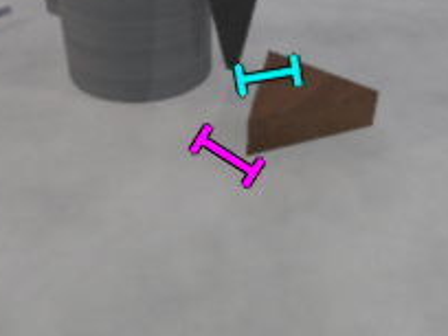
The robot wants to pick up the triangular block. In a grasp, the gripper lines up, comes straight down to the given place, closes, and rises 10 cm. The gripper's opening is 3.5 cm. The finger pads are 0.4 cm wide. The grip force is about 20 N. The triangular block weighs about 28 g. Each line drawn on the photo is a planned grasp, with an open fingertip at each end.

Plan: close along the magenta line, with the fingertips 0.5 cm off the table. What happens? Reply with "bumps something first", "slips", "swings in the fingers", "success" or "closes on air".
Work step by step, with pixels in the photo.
Open fingertips: (200, 139) and (253, 172)
Way in: clear.
Between the pads: nothing. They close 0.8 cm to the side of it.
Answer: closes on air
